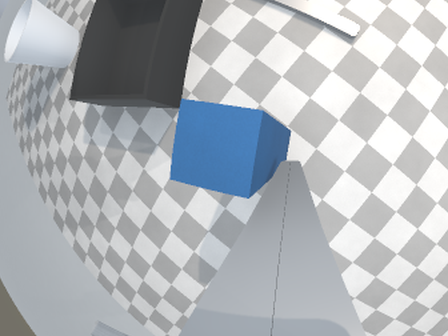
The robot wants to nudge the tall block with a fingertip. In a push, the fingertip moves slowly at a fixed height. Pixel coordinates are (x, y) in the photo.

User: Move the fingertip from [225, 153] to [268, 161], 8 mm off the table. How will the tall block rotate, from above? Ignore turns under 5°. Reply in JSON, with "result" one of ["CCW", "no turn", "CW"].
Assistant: {"result": "CCW"}
